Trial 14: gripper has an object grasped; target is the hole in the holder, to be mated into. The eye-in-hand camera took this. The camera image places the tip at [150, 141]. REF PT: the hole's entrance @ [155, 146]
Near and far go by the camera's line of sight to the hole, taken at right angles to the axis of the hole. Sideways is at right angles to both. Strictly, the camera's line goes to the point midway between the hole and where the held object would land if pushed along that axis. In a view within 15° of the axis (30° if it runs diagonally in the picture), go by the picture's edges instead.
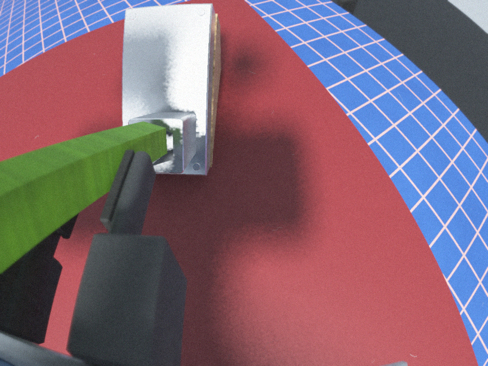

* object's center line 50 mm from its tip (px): [73, 175]
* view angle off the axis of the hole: 20°
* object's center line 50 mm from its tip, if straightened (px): [86, 180]
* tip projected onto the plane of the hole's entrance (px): [155, 138]

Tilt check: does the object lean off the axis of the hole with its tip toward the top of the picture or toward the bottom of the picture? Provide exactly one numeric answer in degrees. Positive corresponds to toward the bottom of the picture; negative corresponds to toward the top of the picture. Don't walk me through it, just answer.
3

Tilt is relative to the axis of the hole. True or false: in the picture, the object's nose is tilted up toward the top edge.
False

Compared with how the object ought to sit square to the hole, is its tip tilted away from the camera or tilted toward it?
Toward it

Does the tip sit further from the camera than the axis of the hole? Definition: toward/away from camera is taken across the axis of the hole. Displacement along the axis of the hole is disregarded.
no

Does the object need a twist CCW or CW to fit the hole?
It needs a 3° twist CW.

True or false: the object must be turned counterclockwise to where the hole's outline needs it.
False
